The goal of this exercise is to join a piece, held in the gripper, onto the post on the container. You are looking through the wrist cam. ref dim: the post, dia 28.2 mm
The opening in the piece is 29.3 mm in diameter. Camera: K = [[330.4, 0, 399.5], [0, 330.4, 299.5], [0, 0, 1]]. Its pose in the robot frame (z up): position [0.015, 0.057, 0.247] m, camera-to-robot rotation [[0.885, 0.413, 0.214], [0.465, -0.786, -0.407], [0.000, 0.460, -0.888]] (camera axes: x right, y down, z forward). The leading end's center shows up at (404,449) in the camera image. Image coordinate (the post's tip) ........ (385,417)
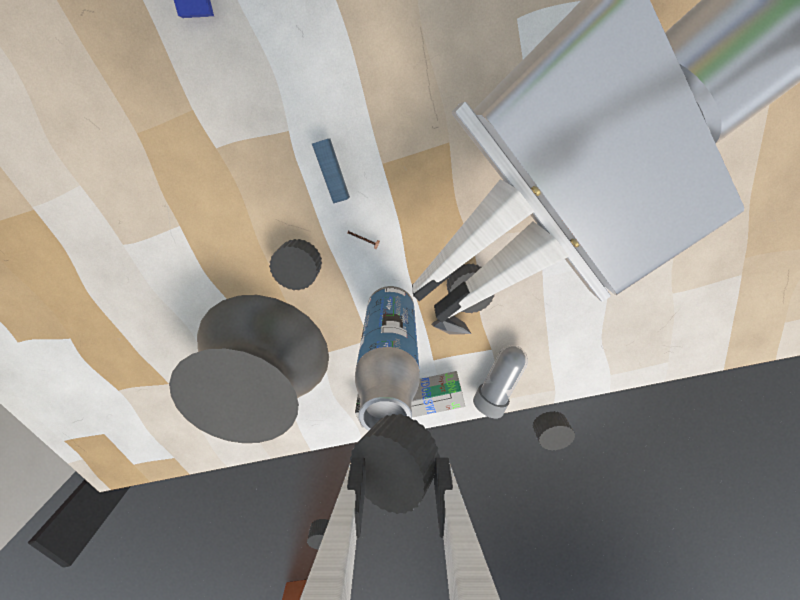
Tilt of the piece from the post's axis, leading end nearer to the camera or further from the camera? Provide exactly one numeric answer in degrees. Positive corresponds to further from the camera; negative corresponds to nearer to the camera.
16

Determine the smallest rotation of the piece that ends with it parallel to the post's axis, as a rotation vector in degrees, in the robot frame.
[2, 30, 0]

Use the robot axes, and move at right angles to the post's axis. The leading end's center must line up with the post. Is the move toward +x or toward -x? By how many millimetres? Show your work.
Move to the right ≈ -9.6 mm, along [0.90, 0.45, 0.00]
Move further from the camera ≈ 2.2 mm, along [0.45, -0.90, 0.00]
x: -9.6 × 0.9 + 2.2 × 0.45 = -7.6 mm
Final answer: -x, 7.6 mm

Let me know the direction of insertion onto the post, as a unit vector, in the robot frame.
[0.00, 0.00, -1.00]

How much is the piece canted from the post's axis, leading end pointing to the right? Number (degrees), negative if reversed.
26

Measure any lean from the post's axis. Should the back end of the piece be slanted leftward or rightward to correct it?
It should be slanted rightward.

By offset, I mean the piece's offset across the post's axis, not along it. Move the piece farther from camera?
Yes

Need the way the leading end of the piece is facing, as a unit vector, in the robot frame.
[0.50, -0.03, -0.87]
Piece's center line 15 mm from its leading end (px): (389,469)
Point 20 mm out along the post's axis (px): (383,450)
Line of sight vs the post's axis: 47 degrees
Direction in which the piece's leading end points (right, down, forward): [0.43, -0.17, 0.89]
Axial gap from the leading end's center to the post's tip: 20.8 mm
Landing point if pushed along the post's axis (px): (403,414)
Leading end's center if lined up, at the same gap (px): (383,452)
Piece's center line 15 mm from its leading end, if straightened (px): (404,479)
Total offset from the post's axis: 9.8 mm
